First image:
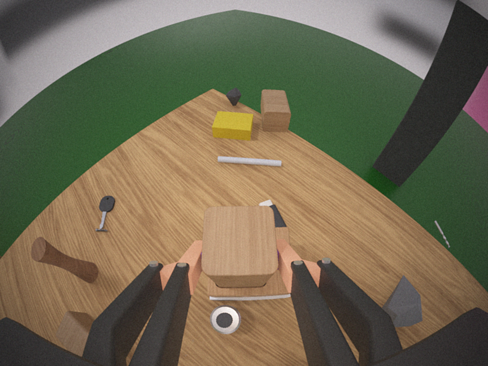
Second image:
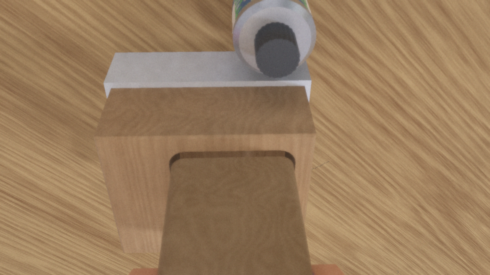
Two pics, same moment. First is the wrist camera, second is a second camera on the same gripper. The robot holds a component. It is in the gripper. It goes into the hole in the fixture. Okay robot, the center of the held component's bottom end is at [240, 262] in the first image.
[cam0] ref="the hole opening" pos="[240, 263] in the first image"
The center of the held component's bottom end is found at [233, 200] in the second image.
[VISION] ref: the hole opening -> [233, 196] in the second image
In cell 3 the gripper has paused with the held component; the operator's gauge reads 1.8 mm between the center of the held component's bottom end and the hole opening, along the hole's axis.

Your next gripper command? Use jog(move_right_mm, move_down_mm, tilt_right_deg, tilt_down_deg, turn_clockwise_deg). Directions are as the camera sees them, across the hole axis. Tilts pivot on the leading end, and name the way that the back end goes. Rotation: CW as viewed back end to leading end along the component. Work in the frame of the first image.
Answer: jog(0.0, 0.2, 0, 0, 0)
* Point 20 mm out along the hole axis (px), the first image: [240, 258]
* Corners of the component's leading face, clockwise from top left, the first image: [216, 240], [263, 239], [265, 285], [216, 286]
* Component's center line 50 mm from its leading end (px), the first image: [239, 246]
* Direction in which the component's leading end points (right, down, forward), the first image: [-0.01, 0.55, 0.83]
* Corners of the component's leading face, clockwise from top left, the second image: [171, 158], [293, 156], [285, 235], [181, 237]
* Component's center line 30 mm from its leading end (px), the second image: [234, 269]
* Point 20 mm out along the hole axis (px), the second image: [233, 239]
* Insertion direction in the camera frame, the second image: [-0.03, -0.63, 0.78]
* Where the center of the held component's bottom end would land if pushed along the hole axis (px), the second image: [233, 196]
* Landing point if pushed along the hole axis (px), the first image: [240, 263]
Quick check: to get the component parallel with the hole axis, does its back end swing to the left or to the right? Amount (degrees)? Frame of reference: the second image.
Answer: 0 deg
